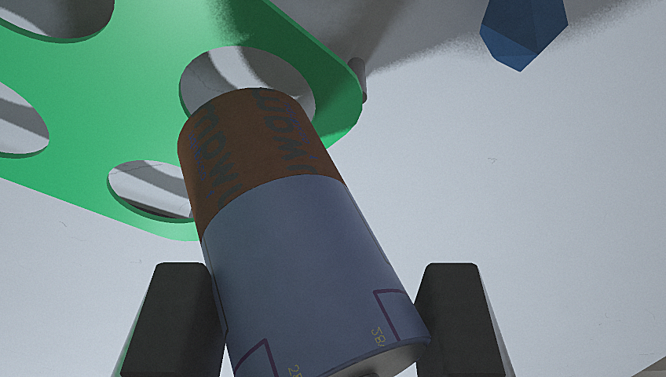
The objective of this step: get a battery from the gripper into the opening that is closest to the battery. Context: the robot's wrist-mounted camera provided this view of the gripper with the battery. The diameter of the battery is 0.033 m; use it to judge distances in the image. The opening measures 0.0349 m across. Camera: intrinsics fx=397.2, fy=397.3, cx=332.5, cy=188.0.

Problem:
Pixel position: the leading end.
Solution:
[246, 141]

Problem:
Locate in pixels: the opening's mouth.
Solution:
[248, 106]

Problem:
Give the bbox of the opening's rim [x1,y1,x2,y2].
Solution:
[178, 46, 315, 152]

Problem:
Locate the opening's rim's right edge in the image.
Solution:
[313, 121]

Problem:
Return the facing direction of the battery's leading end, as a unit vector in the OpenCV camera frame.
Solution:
[-0.39, -0.73, 0.56]

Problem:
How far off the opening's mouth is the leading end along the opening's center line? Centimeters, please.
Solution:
1.00 cm

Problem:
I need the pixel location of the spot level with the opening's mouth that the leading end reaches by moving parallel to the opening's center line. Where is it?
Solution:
[251, 115]

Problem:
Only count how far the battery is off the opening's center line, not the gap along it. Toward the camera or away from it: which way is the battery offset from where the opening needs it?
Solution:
Away

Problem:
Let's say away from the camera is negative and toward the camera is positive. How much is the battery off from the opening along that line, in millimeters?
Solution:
-2.8 mm

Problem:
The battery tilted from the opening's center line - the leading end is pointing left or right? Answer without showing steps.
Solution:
Left

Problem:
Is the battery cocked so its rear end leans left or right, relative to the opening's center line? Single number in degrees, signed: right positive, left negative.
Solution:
23
